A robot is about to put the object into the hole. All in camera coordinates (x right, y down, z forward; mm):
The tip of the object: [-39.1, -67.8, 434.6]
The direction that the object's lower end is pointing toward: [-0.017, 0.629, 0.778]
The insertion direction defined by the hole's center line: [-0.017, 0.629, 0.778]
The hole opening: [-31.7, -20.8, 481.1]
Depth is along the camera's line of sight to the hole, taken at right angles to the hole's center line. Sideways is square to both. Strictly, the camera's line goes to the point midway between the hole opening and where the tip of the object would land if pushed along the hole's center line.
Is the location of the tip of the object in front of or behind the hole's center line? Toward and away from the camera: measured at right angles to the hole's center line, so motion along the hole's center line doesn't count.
Behind
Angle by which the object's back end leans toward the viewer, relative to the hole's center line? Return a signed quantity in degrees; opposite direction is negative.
0.0
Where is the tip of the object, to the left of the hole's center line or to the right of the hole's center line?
Left
